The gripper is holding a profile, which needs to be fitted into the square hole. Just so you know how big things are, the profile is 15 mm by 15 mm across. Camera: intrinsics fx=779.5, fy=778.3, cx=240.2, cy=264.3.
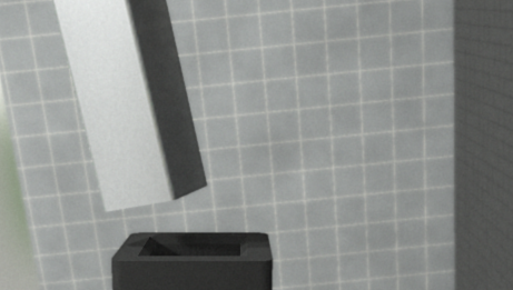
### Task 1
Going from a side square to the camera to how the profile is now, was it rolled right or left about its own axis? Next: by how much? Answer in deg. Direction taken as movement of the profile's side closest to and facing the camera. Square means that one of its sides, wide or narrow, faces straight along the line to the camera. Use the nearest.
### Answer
29° left

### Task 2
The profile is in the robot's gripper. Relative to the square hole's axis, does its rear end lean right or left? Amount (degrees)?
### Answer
12° left

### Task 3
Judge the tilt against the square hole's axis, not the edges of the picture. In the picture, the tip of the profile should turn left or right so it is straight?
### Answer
left

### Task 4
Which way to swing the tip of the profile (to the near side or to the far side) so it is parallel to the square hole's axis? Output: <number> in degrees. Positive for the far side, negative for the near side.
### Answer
1

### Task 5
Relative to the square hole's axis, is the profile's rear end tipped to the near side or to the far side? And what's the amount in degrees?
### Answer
1° to the far side

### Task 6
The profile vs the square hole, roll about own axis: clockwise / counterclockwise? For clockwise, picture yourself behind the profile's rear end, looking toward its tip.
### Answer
Clockwise
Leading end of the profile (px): (157, 198)
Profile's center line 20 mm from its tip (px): (131, 90)
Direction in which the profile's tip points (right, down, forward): [0.21, 0.96, 0.20]
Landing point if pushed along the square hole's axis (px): (158, 242)
